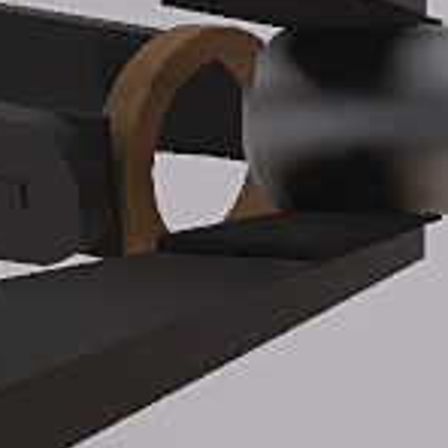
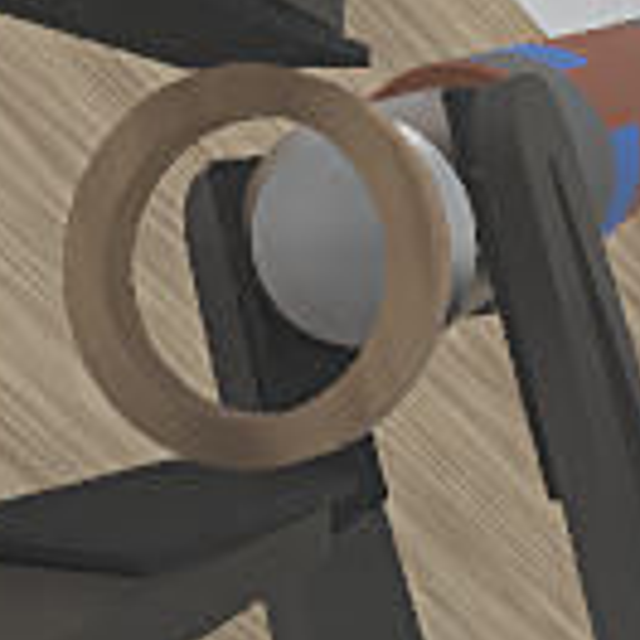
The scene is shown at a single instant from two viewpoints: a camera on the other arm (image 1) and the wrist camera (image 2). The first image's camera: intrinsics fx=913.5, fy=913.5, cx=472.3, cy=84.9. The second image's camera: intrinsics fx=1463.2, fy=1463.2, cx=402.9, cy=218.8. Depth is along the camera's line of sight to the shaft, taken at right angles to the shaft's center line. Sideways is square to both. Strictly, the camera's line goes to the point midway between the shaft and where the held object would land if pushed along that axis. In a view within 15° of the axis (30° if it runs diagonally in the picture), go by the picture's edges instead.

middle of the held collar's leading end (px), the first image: (223,154)
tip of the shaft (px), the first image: (275,119)
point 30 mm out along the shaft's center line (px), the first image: (68,119)
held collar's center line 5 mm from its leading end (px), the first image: (193,150)
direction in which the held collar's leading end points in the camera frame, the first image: [0.91, 0.09, -0.40]
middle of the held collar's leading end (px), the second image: (265,265)
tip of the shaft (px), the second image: (346,242)
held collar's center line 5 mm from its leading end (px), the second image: (241,265)
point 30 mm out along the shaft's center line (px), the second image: (181,321)
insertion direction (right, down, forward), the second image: [0.35, -0.17, 0.92]
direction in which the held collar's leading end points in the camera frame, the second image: [0.31, 0.04, 0.95]
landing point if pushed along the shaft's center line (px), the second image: (301,249)
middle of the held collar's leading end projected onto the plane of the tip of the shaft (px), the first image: (276,155)
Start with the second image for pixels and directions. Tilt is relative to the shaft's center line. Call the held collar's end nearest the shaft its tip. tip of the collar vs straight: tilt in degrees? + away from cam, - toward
+7°
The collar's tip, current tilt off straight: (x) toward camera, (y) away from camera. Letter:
y
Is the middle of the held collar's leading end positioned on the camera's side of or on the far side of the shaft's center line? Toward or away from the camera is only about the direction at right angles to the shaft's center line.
far side
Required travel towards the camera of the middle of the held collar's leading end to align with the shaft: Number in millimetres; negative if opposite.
4.4
